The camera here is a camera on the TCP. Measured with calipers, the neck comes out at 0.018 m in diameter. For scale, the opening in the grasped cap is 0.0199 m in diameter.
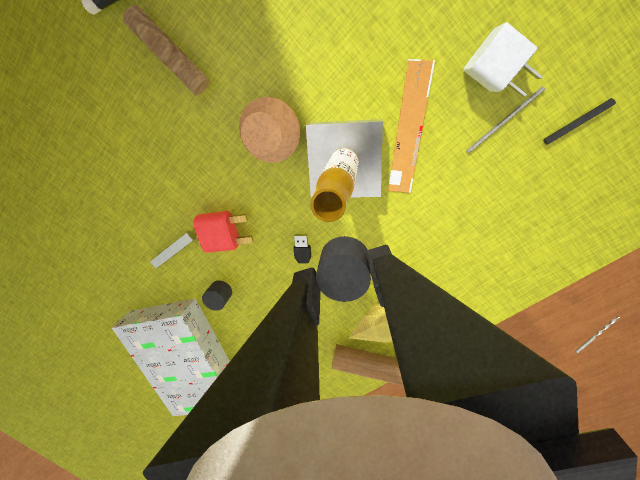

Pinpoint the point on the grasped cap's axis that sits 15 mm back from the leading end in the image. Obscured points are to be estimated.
(343, 273)
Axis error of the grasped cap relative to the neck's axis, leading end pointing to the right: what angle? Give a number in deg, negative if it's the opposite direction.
-2
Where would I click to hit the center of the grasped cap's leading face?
(344, 258)
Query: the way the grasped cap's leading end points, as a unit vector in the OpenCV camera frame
[0.11, -0.42, 0.90]
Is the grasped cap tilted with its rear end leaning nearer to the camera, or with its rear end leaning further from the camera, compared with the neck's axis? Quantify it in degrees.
1° nearer
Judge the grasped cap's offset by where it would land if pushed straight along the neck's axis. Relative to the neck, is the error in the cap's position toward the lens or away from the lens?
Away from the lens
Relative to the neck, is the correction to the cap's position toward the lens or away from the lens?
Toward the lens
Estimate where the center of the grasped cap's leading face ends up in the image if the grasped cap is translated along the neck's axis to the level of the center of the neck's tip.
(346, 251)
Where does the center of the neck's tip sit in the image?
(327, 205)
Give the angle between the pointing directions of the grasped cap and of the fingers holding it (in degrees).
5
